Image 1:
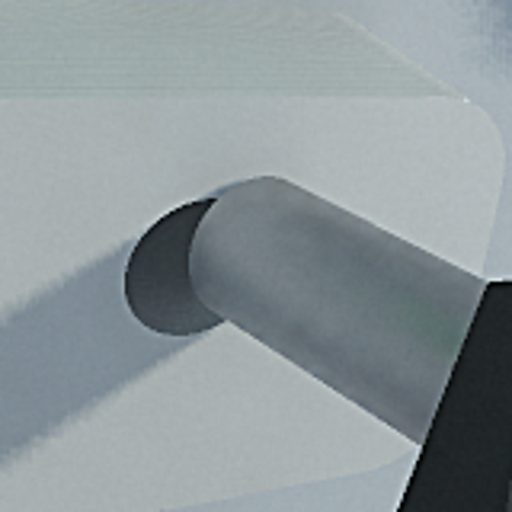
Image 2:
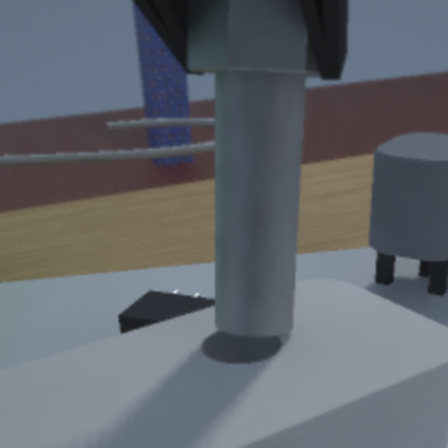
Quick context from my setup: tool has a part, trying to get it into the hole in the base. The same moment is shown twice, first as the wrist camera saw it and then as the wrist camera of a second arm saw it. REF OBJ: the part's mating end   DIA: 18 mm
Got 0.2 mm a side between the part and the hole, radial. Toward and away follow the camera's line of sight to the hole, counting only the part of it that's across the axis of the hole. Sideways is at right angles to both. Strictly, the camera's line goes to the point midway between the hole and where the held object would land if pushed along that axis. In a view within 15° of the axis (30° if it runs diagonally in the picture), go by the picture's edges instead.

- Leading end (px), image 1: (253, 246)
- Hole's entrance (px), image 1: (199, 267)
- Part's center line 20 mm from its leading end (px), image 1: (351, 303)
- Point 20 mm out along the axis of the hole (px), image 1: (267, 348)
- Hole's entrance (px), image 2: (241, 344)
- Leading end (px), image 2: (254, 325)
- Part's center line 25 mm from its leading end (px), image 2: (257, 208)
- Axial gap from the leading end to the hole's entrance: 2 mm
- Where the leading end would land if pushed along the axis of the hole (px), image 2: (254, 333)
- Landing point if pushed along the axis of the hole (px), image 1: (247, 240)

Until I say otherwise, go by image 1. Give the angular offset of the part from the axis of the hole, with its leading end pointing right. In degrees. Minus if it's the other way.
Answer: -10

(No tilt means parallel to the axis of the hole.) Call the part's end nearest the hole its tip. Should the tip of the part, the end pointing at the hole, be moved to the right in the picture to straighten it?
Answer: Yes

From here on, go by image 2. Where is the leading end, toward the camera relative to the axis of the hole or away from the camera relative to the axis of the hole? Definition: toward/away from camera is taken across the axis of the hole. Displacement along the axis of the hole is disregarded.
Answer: Away

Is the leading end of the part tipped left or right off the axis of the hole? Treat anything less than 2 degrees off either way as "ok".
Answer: Left
